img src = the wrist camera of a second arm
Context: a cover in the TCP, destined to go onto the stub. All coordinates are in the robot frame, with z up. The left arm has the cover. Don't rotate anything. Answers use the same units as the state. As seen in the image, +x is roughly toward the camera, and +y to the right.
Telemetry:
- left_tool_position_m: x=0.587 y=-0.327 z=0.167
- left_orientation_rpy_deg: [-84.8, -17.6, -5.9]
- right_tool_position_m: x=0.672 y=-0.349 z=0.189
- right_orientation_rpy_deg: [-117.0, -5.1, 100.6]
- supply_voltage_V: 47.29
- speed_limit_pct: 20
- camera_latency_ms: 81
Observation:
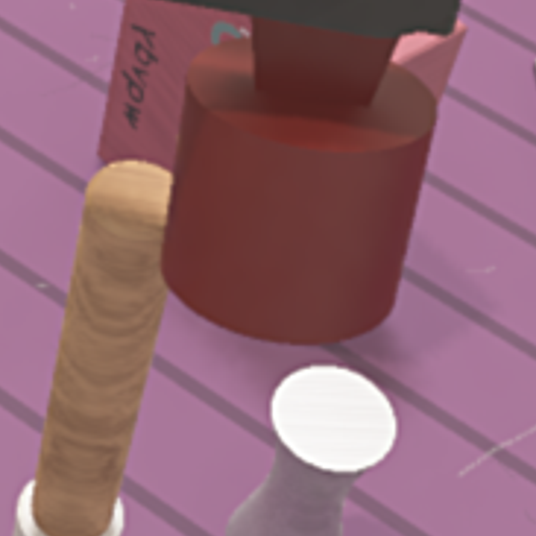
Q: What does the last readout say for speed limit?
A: 20%

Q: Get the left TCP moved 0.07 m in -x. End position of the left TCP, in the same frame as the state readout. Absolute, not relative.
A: x=0.517 y=-0.327 z=0.167
